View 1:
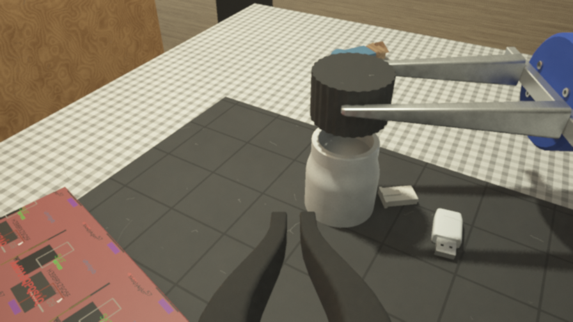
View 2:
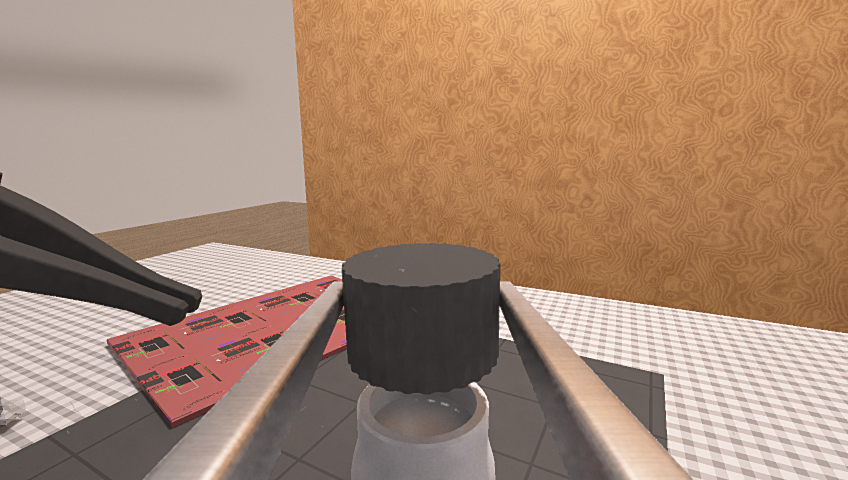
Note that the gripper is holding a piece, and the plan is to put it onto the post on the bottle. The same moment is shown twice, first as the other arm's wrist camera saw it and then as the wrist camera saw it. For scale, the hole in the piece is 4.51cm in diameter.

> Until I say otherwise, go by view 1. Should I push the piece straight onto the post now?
Yes. It's lined up and straight, so guide it straight on.
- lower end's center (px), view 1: (348, 115)
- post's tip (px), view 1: (345, 138)
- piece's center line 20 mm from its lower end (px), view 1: (351, 86)
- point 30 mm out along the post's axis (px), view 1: (350, 98)
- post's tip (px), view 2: (422, 399)
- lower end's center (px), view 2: (423, 350)
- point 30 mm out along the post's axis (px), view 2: (422, 316)
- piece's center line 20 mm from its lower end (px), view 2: (421, 293)
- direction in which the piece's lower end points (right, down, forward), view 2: [0.02, 0.98, 0.22]
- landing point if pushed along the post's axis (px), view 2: (423, 399)
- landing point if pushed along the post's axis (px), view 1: (346, 138)
